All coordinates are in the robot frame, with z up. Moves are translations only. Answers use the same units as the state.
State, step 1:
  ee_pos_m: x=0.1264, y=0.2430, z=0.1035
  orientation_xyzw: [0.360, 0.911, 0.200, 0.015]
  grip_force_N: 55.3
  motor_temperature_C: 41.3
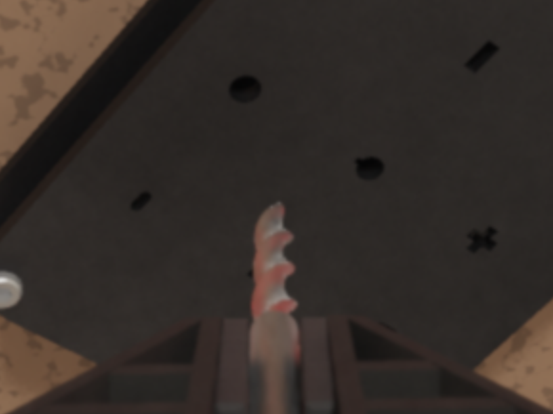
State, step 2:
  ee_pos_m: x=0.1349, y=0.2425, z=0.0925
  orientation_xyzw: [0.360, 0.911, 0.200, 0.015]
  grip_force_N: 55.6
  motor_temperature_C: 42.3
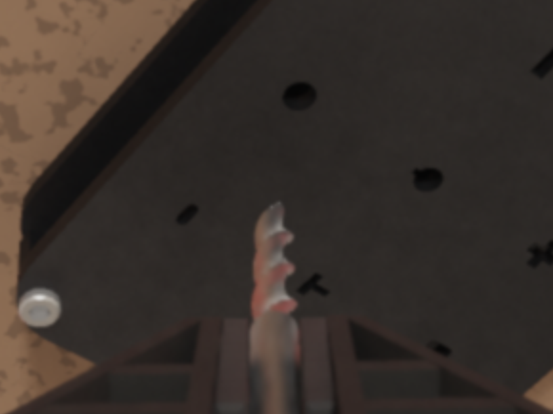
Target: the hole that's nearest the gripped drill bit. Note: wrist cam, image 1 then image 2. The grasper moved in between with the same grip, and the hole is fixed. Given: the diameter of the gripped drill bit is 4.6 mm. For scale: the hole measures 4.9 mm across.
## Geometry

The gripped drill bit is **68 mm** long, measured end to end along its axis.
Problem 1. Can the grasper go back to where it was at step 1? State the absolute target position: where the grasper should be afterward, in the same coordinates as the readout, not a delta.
x=0.1264, y=0.2430, z=0.1035
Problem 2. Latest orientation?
[0.360, 0.911, 0.200, 0.015]
